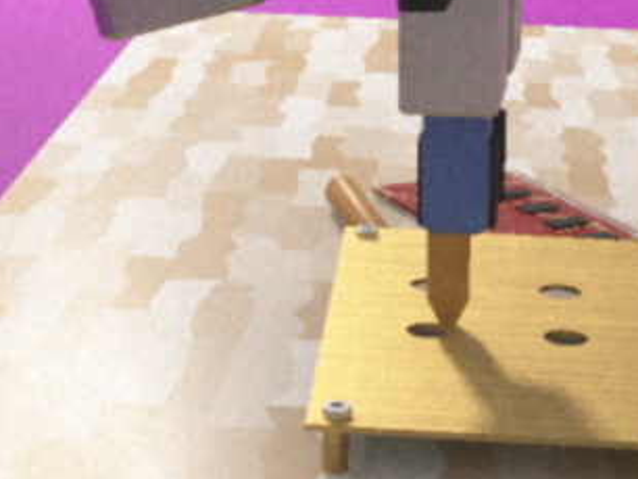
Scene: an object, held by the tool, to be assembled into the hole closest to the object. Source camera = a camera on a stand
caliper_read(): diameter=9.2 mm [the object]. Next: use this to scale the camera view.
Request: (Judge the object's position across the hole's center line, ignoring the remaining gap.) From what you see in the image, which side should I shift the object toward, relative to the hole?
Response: The left
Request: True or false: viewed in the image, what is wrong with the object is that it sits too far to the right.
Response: True
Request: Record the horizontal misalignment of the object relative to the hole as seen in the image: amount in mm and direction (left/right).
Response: 4.0 mm right
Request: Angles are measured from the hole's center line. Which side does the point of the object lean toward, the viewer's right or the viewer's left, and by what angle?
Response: The viewer's right, 3°
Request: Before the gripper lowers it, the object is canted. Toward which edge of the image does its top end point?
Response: Left
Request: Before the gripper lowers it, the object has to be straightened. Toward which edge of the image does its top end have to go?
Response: Right
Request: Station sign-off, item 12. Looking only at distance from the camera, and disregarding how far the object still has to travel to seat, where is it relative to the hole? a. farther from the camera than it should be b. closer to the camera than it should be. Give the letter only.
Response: a
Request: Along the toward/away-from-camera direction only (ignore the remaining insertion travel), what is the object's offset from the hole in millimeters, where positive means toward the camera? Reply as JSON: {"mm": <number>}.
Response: {"mm": -4.2}
